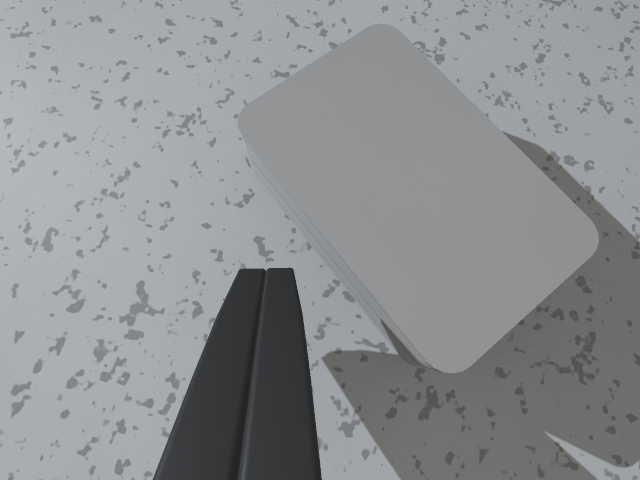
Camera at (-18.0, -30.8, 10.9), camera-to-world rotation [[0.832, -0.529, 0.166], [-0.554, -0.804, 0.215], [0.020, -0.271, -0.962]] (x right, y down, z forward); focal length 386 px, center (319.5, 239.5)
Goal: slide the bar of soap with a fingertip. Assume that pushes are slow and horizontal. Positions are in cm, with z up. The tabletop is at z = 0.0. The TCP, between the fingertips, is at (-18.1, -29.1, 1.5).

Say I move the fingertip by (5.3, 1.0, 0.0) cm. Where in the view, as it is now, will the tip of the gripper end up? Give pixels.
(418, 152)

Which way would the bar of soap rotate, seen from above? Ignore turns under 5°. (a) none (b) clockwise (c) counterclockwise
b
